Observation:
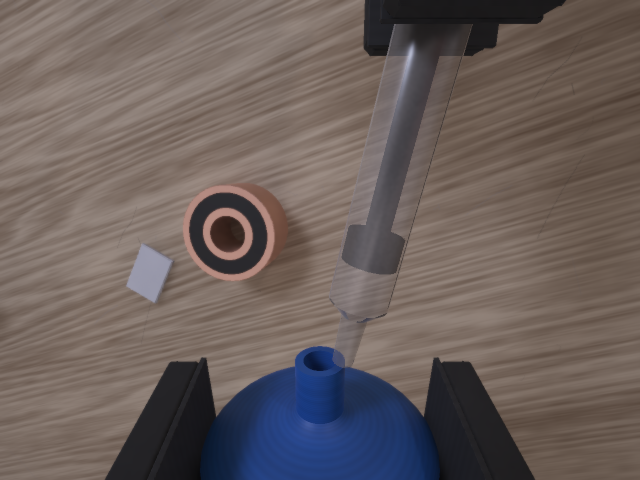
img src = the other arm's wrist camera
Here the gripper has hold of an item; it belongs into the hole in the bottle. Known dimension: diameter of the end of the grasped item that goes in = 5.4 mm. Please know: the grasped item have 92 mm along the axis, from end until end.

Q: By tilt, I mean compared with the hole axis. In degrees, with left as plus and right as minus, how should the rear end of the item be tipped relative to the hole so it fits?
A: +12.1°
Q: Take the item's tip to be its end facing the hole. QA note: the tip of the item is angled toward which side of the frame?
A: Left
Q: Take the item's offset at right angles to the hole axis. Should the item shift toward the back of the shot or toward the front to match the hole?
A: Toward the back
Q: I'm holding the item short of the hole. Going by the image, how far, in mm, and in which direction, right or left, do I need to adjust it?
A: 4.8 mm, left
